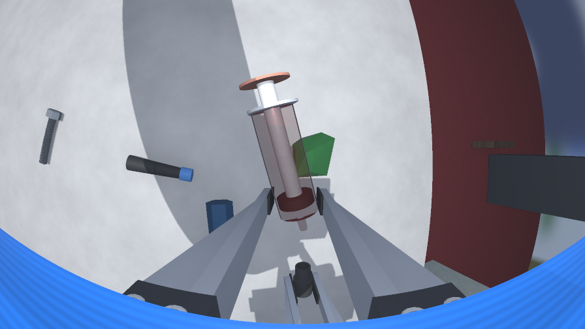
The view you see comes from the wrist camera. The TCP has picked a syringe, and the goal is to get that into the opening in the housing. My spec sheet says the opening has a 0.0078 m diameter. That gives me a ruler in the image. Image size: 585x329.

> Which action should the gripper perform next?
Tilt the syringe's rear end 13° to the right, pivoting on its tip. Shift the syringe 1.4 mm toward the viewer. Then slide it straight in.
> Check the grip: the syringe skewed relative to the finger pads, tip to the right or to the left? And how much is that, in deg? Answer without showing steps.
14° right
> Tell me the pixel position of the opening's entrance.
(302, 266)
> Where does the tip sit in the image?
(303, 229)
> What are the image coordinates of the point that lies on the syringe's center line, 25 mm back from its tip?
(293, 192)
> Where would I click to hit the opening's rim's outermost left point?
(297, 266)
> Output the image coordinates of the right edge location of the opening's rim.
(308, 266)
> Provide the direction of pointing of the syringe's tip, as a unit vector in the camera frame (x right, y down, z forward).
[0.25, 0.95, 0.21]
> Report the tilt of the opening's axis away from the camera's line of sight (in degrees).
52
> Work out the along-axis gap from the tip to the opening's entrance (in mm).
27.8
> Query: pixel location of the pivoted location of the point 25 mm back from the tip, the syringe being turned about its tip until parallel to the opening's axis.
(303, 190)
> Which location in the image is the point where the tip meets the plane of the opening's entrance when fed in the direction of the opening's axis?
(303, 265)
